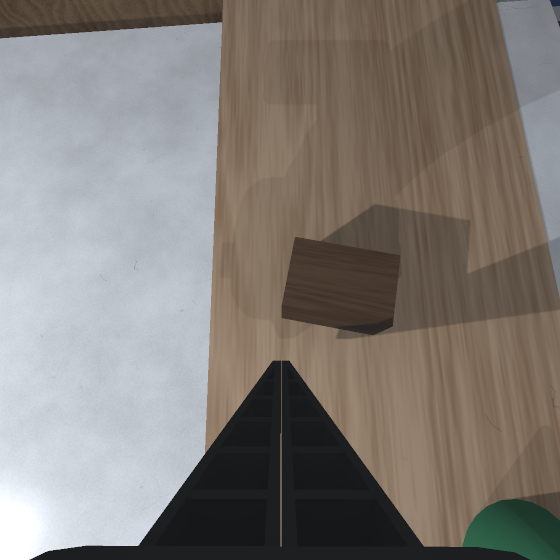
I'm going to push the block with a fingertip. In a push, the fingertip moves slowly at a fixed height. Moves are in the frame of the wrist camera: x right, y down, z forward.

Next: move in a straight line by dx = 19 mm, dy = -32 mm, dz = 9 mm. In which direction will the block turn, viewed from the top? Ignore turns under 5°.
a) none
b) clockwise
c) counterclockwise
b
